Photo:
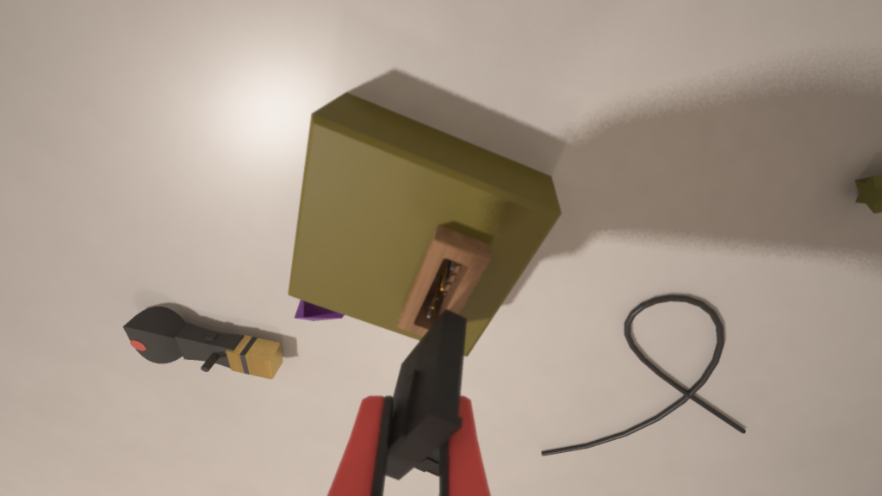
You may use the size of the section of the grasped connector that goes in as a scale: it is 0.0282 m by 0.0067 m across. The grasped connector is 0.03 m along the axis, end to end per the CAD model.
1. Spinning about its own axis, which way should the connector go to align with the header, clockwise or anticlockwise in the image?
It should go anticlockwise.
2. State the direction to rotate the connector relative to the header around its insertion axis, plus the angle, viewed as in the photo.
counterclockwise, 9°
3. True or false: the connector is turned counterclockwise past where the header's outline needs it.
False
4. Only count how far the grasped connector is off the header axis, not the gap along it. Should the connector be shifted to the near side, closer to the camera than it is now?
Yes
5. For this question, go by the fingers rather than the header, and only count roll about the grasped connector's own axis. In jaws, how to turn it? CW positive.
-29°
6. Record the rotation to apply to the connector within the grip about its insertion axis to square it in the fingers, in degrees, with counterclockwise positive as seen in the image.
+29°
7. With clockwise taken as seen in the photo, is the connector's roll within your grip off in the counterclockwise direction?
No
